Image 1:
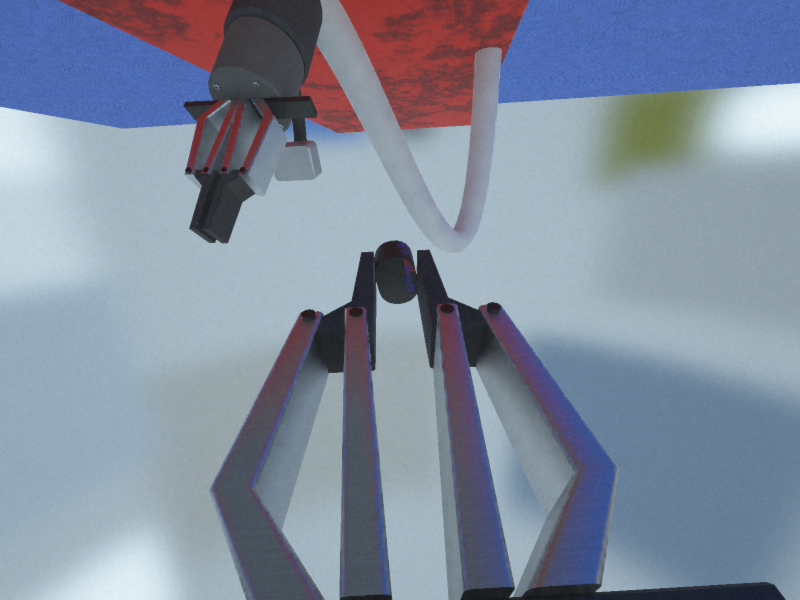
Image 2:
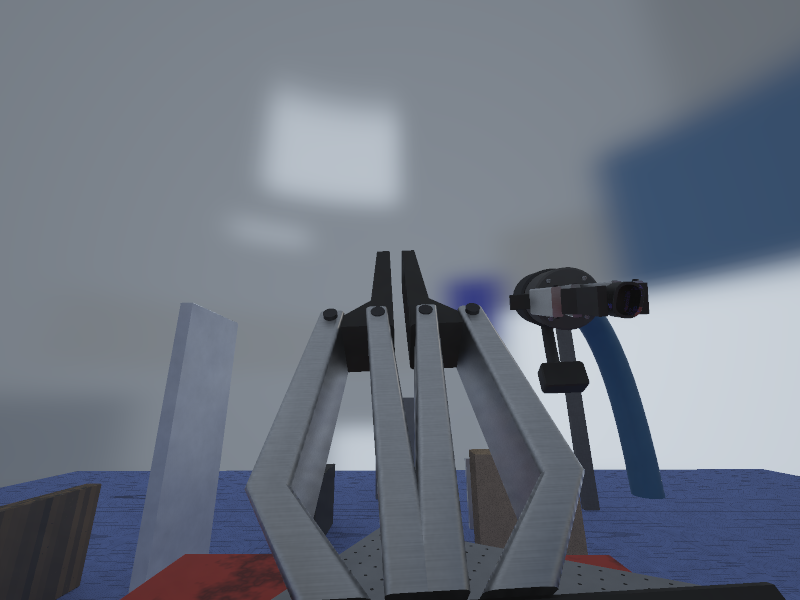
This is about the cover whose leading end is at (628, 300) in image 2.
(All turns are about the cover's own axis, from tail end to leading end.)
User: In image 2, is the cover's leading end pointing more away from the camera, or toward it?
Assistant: Toward
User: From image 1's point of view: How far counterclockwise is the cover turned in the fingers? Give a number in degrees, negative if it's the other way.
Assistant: 12
